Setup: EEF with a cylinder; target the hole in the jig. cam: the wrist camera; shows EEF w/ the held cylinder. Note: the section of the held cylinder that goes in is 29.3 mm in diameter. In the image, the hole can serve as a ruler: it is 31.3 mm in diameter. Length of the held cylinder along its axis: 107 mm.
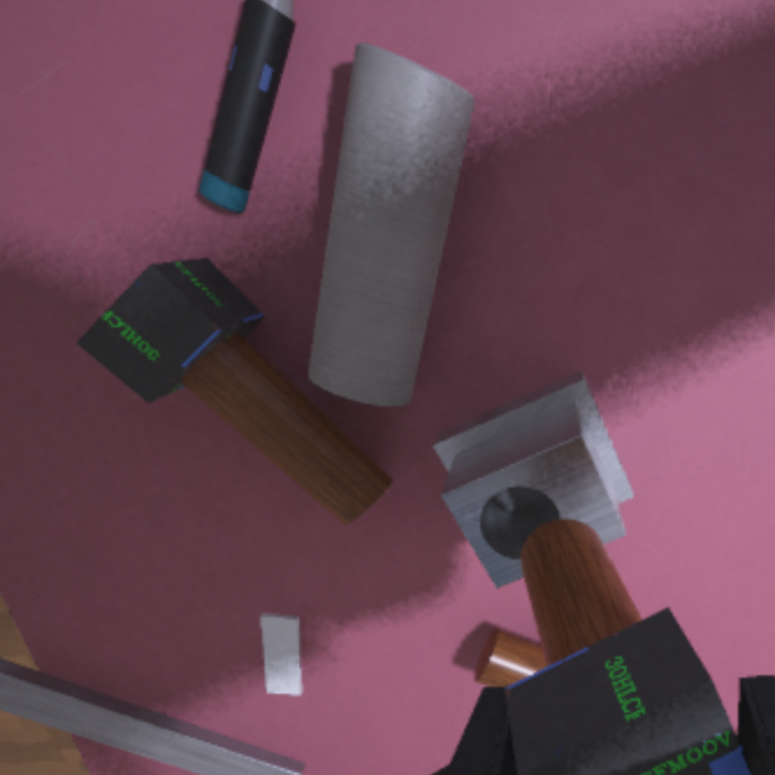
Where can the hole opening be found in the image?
(520, 524)

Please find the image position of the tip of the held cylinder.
(562, 557)

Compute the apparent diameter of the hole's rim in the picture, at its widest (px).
82 px

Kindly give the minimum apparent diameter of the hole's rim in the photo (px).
73 px

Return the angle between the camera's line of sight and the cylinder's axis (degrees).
29°

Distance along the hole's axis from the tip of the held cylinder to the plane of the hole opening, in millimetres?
31.0 mm

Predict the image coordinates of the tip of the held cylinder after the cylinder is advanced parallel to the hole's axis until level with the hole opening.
(560, 520)

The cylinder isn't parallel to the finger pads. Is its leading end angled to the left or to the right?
left

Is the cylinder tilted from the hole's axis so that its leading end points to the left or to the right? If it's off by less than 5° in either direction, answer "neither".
left

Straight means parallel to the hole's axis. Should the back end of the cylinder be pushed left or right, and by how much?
Left, 8°
